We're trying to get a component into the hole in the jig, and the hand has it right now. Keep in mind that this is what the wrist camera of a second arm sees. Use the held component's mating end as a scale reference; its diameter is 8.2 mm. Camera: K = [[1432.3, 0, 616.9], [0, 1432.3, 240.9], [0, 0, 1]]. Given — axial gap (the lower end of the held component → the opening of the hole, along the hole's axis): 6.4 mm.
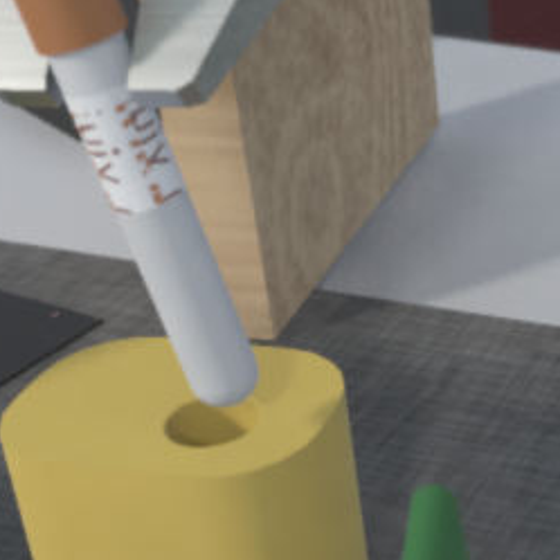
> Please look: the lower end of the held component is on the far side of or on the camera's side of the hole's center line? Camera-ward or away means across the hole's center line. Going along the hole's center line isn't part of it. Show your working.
Lower end at x=235, y=400, hole at x=212, y=419
Gap along the axis ≈ 6.4 mm
Pushed straight in, it lands at x=242, y=443
Its miss has a component of 30.1 px towards the camera
Scale that way ≈ 4.32 px/mm
Offset = 30.1 / 4.32 = 7.0 mm
So: camera's side

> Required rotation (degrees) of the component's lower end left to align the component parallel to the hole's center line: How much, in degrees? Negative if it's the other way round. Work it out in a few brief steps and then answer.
Lower end at x=235, y=400
50 mm back along its center line: x=73, y=14
If it were straight, that would be at x=164, y=2
The difference has a component of 93.2 px left
At about 9.93 px/mm, that's 93.2 / 9.93 = 9.4 mm
Its tail end leans asin(9.4 / 50) = 11° that way, so its lower end points right
So: 11

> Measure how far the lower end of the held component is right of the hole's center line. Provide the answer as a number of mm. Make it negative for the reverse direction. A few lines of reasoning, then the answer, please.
Lower end at x=235, y=400, hole at x=212, y=419
Gap along the axis ≈ 6.4 mm
Pushed straight in, it lands at x=242, y=443
Its miss has a component of 25.1 px right
Scale that way ≈ 8.32 px/mm
Offset = 25.1 / 8.32 = 3.0 mm
So: 3.0

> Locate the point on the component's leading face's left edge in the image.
x=220, y=405

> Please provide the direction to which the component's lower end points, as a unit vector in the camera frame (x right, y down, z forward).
[0.22, 0.87, 0.45]

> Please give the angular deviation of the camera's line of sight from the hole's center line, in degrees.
58
